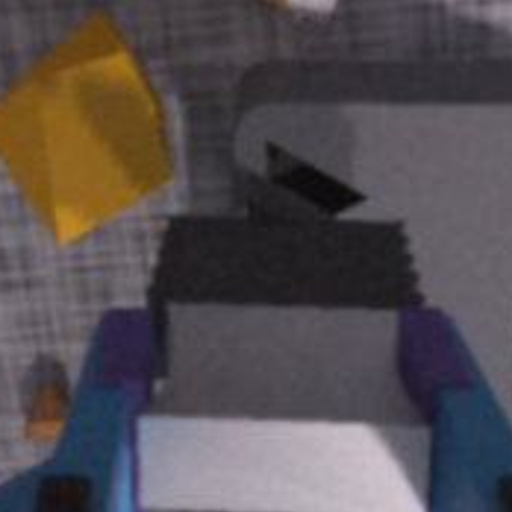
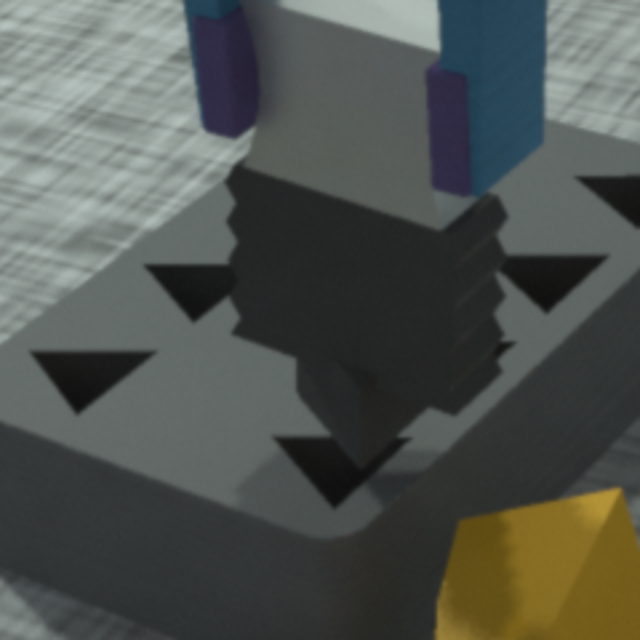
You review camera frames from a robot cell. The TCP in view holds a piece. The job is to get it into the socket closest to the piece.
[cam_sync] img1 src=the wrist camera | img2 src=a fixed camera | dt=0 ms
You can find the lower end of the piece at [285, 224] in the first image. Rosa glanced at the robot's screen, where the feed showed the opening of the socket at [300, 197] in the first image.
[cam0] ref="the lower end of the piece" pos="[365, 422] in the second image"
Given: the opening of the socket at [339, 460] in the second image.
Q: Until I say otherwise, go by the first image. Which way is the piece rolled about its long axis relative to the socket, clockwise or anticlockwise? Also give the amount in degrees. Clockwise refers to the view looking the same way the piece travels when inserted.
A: 0°
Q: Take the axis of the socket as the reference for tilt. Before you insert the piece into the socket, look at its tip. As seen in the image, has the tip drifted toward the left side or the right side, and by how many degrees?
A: The right side, 2 degrees
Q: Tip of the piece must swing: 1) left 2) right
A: 1
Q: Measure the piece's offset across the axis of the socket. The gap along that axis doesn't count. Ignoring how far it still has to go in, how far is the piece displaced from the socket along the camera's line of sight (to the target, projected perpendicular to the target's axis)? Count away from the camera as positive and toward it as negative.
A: +3.2 mm
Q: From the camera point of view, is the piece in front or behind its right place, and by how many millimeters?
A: Behind, 3.2 mm
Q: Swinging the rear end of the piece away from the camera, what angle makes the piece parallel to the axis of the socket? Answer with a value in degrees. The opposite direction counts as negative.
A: 0
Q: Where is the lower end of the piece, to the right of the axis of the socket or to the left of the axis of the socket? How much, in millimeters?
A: left, 4.3 mm
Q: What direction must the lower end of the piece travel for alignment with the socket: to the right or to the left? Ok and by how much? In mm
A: right, 4.3 mm
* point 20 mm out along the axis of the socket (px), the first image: [304, 230]
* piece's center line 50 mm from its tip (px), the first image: [283, 332]
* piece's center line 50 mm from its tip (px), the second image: [364, 203]
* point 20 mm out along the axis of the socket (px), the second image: [335, 376]
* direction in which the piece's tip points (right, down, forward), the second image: [0.04, 0.81, 0.59]
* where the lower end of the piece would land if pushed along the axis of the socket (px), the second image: [366, 457]
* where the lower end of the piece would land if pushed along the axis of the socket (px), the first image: [284, 210]
